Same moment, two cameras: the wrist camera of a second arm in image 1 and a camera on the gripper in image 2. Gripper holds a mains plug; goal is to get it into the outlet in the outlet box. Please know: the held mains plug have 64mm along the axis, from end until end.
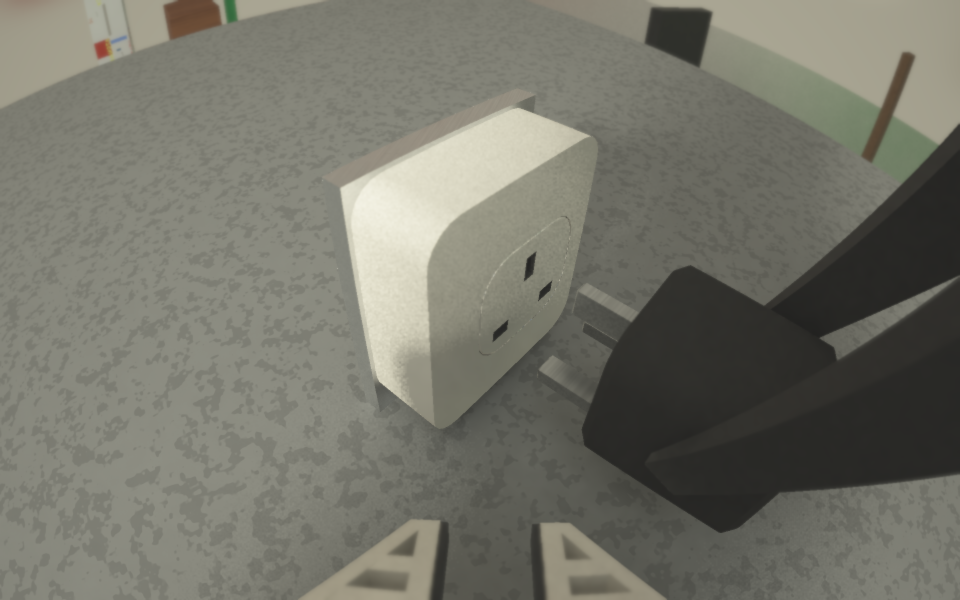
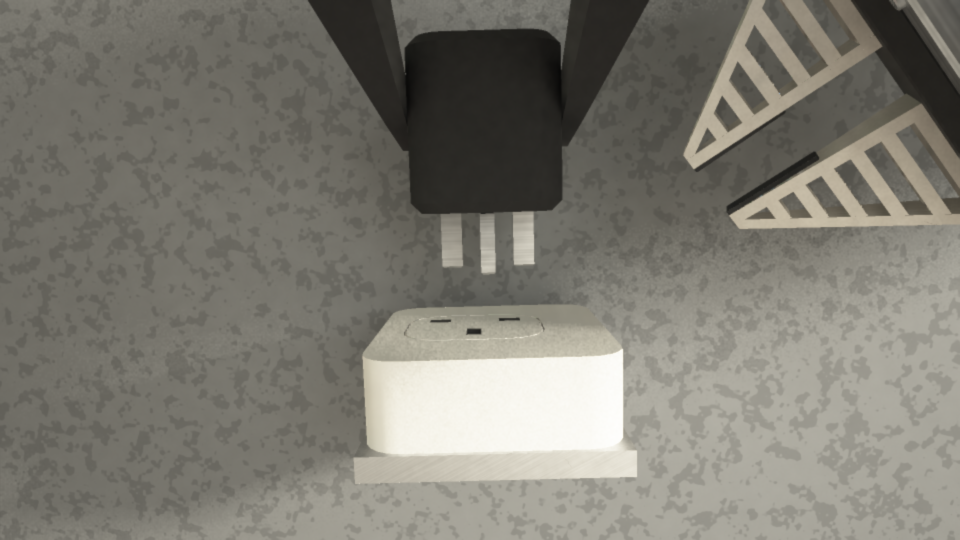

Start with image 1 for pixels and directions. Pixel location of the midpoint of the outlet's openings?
(527,286)

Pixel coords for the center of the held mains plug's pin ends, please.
(572,318)

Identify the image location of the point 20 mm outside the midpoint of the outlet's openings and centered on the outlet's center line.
(586,321)

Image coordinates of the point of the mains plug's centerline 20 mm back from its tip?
(638,357)

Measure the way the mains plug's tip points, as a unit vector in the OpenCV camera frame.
[-0.77, -0.48, 0.42]

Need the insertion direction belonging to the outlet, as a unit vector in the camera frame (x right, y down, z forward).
[-0.77, -0.48, 0.42]

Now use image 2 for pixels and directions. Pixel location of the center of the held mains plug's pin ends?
(488,269)

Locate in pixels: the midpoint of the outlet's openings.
(474,326)

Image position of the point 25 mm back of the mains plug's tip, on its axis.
(486,184)

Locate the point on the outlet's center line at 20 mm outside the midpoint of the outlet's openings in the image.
(472,261)

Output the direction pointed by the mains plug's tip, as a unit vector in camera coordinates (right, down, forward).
[0.03, 0.99, 0.12]

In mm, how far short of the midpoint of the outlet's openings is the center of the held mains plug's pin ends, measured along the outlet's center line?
17.7 mm

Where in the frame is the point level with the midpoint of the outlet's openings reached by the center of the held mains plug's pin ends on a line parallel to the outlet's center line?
(490,328)

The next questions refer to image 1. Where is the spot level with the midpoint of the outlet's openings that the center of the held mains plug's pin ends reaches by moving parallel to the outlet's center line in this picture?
(518,285)

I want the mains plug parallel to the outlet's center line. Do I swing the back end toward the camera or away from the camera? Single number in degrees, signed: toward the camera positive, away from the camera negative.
0

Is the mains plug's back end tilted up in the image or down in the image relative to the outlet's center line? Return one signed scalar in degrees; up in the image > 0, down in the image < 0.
0

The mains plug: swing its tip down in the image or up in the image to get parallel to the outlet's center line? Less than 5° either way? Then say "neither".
neither

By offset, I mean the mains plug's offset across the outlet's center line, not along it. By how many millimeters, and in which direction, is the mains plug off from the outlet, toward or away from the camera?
5.8 mm toward the camera
